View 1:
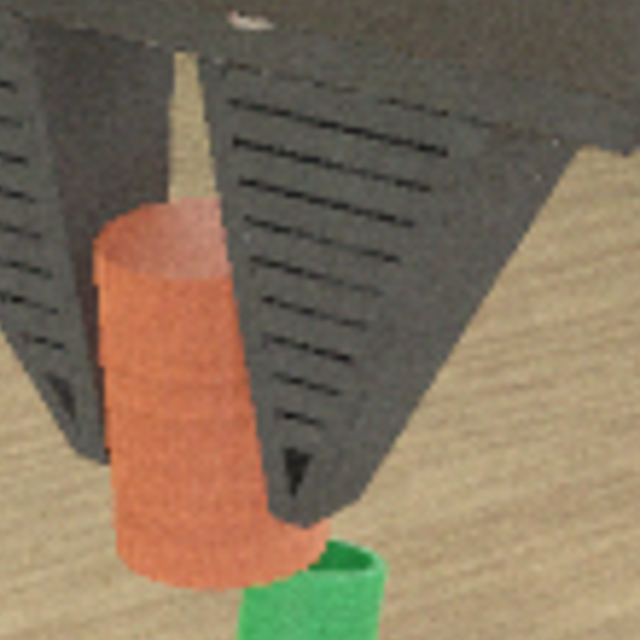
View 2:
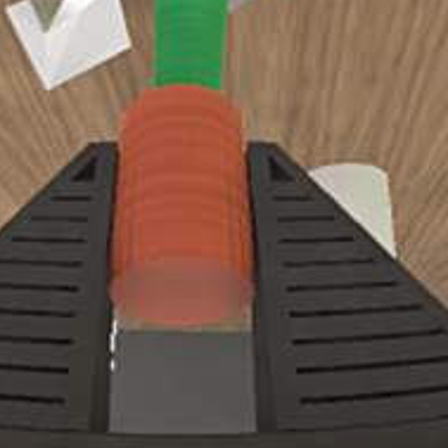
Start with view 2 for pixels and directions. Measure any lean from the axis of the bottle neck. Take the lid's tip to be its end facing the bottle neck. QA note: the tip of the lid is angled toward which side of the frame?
Left
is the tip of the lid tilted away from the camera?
yes
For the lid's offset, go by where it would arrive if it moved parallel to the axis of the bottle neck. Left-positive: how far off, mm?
0.7 mm
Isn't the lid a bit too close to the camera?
Yes
